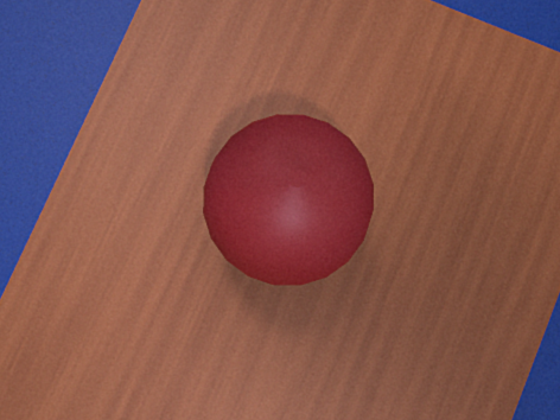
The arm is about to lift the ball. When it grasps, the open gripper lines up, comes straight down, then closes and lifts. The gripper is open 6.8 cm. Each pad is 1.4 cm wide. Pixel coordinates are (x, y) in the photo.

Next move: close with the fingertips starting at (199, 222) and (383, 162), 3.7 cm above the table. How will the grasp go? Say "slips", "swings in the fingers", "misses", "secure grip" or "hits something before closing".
secure grip
